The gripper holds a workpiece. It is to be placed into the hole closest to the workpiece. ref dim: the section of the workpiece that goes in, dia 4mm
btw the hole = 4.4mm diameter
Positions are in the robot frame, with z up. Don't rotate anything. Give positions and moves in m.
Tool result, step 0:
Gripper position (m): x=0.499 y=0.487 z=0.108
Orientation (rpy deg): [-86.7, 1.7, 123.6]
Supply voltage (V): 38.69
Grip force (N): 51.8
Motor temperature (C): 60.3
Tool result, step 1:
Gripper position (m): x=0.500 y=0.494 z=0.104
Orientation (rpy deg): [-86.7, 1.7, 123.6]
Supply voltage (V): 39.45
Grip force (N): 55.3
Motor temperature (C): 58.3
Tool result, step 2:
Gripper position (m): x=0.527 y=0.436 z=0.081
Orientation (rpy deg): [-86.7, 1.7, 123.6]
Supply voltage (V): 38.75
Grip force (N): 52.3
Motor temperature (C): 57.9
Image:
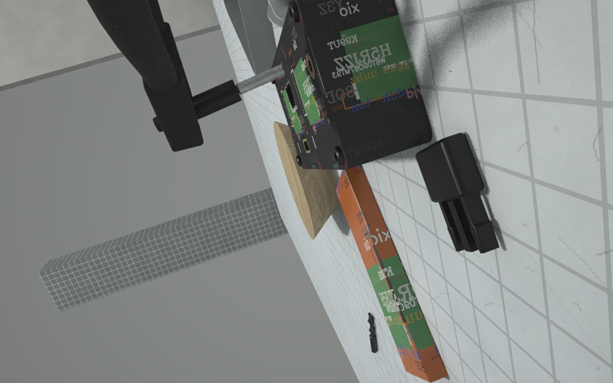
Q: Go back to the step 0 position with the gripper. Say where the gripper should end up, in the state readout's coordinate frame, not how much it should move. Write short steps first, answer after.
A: Now at x=0.527 y=0.436 z=0.081
Move by x=-0.028 y=0.051 z=0.027
x: 0.527 - 0.028 = 0.499
y: 0.436 + 0.051 = 0.487
z: 0.081 + 0.027 = 0.108
So: x=0.499 y=0.487 z=0.108
